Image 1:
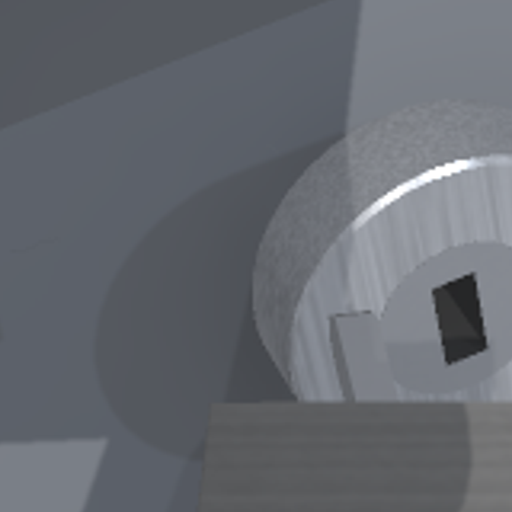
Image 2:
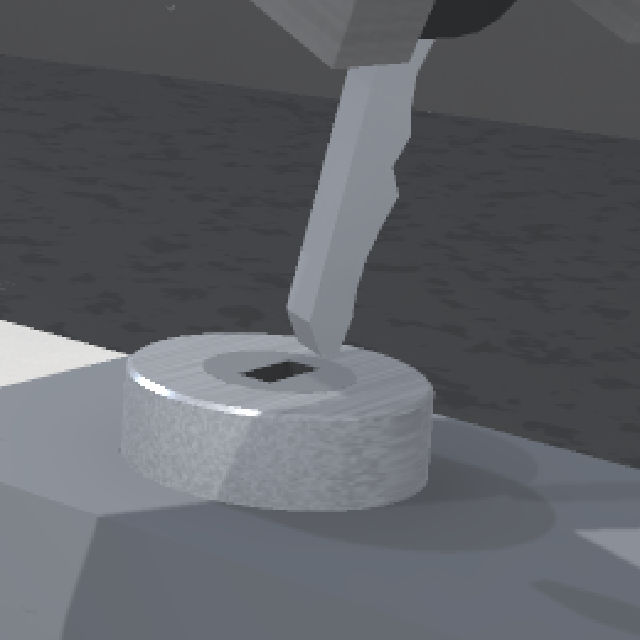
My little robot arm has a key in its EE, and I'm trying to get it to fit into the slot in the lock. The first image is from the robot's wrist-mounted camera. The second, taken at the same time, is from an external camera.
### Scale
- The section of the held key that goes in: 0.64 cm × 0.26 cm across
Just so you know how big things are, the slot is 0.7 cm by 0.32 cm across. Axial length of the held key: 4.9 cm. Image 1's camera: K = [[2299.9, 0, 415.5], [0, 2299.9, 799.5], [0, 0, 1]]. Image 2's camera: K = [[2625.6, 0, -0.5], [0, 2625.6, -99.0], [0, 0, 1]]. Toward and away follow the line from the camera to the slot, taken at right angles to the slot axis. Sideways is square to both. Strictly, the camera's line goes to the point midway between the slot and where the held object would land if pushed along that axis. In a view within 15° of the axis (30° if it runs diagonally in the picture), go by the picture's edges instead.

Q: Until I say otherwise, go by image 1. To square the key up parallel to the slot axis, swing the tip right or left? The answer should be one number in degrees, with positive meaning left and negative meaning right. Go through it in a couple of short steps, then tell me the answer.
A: Tip at [348, 324]
10 mm back along its center line: [375, 428]
If it were straight, that would be at [409, 418]
The difference has a component of 33.4 px left
At about 16.35 px/mm, that's 33.4 / 16.35 = 2.0 mm
Its back end leans asin(2.0 / 10) = 12° that way, so its tip points right
Answer: 12

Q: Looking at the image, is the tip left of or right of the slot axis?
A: Left

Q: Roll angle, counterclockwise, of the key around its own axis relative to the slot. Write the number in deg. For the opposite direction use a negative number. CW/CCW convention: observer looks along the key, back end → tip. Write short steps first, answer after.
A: Across its tip, its midline runs from [329, 327] to [368, 322]
Matched to the slot, that would run from [329, 329] to [368, 320]
So it's rolled about 9° clockwise
Answer: -9

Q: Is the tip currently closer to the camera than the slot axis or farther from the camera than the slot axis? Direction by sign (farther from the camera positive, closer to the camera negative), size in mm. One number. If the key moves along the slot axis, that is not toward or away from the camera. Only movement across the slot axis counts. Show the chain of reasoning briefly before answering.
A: Image 1: tip at [348, 324], slot at [460, 319]
Image 2: tip at [317, 347], slot at [279, 371]
Let g be the gap along the axis, d the offset away from image 1's camera, and s the offset to the right in image 1
s ≈ -6.3 mm
In image 1 it looks -3.9 mm out along the axis: 0.69 g + 0.72 d + 0.02 s = -3.9
In image 2 it looks 2.1 mm out along the axis: 0.97 g + 0.24 d + 0.08 s = 2.1
Solving: g = 5.2 mm, d = -10.2 mm
Answer: -10.2
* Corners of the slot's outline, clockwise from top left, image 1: [431, 289], [474, 271], [487, 349], [446, 366]
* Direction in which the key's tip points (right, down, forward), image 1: [-0.18, -0.76, 0.62]
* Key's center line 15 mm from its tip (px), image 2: [365, 165]
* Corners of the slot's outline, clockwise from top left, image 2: [237, 374], [288, 360], [321, 369], [269, 383]
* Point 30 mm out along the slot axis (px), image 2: [305, 4]
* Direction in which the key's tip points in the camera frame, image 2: [-0.21, 0.95, 0.24]
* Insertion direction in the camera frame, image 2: [-0.06, 0.99, 0.09]
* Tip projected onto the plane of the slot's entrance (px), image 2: [313, 414]
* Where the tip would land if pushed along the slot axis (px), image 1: [319, 278]

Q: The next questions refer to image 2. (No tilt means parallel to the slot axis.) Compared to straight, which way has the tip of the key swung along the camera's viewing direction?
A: Away from the camera
